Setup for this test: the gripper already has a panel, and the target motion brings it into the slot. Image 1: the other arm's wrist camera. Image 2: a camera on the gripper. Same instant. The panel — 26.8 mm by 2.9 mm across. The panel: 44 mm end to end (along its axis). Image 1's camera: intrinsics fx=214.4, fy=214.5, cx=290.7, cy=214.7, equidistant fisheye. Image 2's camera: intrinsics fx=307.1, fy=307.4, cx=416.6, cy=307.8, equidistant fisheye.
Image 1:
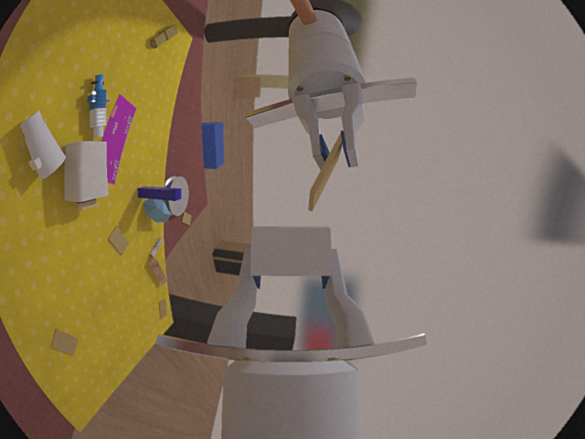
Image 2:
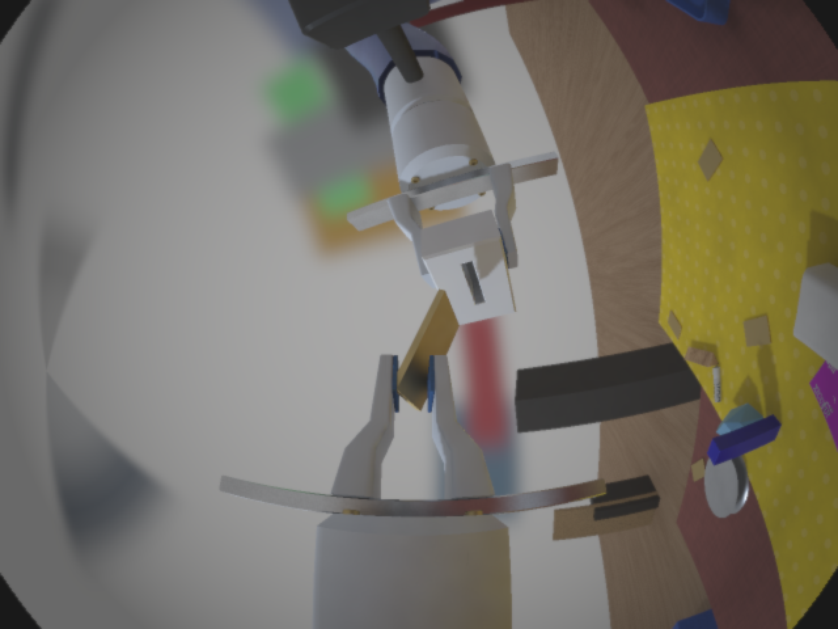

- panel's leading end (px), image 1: (311, 202)
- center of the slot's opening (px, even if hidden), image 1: (290, 235)
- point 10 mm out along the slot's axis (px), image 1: (290, 218)
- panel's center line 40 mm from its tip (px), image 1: (337, 150)
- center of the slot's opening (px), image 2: (474, 284)
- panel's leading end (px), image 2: (450, 308)
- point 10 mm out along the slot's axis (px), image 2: (476, 300)
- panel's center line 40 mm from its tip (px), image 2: (410, 392)
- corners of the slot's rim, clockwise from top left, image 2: (461, 264), (472, 261), (485, 302), (475, 304)
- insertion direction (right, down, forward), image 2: [0.00, -0.76, 0.65]
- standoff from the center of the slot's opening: 17.1 mm
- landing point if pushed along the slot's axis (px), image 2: (447, 280)
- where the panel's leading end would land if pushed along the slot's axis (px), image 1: (311, 233)
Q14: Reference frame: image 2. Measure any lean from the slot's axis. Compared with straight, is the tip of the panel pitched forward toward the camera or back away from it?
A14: The tip is pitched forward toward the camera.
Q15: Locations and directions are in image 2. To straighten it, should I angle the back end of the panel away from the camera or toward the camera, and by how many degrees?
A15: Toward the camera, 7 degrees
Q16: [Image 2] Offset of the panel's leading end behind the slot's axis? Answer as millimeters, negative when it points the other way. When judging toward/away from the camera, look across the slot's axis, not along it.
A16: -5.2
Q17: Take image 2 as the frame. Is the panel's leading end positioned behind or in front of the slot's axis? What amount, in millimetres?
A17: in front, 5.2 mm
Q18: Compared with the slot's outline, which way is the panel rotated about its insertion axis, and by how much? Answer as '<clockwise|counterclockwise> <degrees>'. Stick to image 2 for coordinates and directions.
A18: clockwise 3
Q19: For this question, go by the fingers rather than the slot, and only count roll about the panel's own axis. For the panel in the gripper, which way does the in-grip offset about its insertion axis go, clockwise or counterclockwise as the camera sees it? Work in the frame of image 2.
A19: counterclockwise
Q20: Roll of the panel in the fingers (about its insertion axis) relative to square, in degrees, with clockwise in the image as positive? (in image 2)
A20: -21°
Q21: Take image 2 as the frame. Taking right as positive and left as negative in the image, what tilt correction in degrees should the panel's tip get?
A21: -27°
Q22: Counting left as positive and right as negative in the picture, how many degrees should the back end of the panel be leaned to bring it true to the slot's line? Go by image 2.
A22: -27°
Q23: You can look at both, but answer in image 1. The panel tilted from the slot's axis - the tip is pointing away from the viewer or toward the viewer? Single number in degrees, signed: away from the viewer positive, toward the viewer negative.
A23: -4
